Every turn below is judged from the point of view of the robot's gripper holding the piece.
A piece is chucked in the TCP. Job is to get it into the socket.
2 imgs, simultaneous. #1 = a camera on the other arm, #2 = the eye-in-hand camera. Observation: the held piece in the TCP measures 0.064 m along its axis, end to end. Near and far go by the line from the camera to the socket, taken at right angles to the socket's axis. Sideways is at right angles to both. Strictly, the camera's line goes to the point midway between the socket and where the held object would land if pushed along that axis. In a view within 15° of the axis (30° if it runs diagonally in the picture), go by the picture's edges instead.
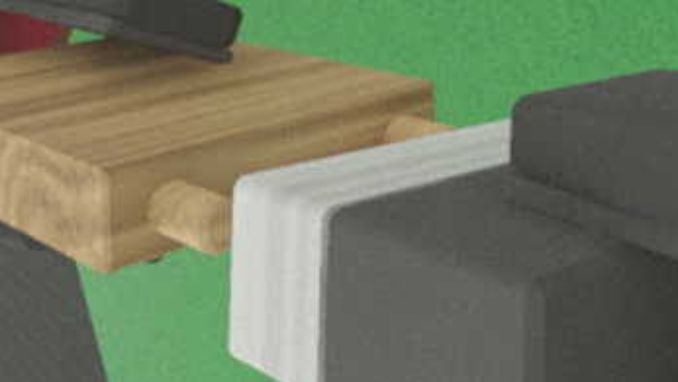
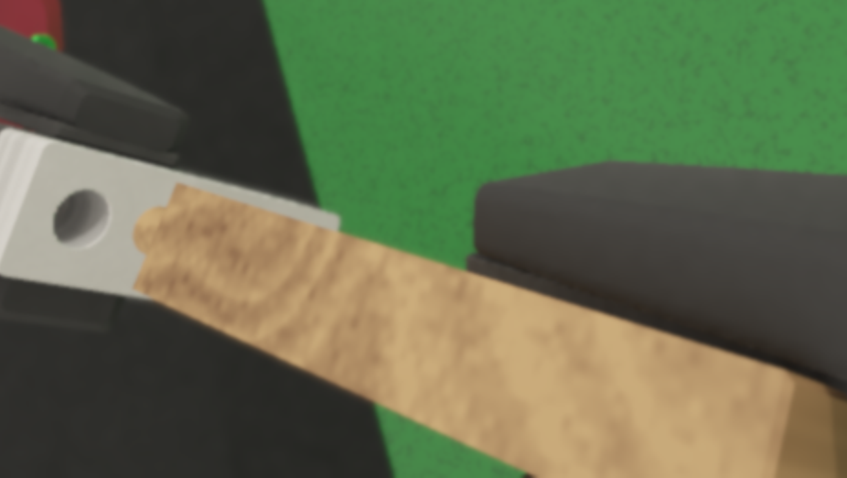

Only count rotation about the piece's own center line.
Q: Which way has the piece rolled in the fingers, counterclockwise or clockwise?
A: Clockwise
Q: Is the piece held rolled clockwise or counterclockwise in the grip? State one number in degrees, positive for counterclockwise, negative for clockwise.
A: -23
